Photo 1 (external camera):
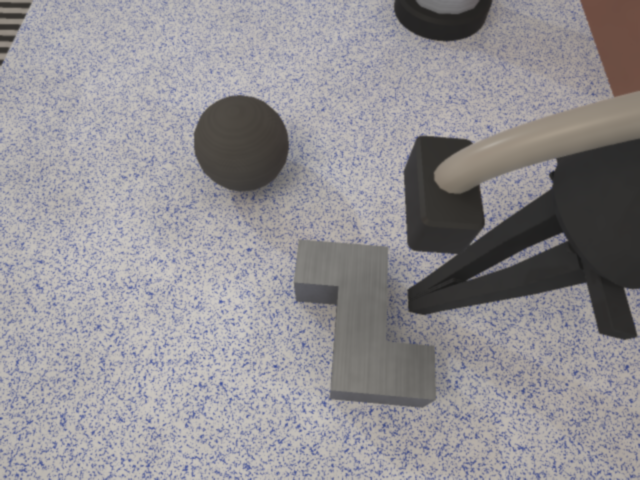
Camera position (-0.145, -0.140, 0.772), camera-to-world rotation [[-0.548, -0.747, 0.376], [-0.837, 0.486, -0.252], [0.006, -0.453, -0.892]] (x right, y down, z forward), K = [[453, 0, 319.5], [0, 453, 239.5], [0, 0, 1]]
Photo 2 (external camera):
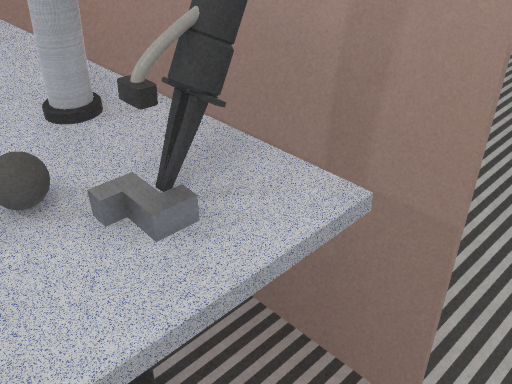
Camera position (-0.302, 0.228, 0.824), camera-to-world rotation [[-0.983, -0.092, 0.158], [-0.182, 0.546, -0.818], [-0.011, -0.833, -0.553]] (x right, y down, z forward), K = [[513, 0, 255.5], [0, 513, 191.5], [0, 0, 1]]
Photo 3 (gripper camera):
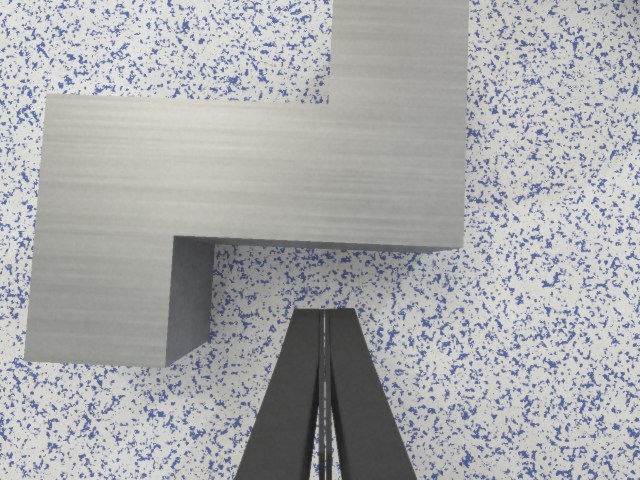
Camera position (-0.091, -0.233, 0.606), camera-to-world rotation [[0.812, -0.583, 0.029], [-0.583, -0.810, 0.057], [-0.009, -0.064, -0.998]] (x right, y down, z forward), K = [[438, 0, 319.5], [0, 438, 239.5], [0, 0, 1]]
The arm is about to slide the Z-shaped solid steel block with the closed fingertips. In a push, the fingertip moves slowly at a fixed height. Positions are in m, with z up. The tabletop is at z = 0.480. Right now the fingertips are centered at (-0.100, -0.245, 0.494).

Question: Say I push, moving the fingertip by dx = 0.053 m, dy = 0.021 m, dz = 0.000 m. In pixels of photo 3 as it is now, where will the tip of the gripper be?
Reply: (441, 143)

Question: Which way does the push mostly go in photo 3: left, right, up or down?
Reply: up

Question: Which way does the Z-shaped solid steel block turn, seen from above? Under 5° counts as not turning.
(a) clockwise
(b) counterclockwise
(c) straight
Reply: b
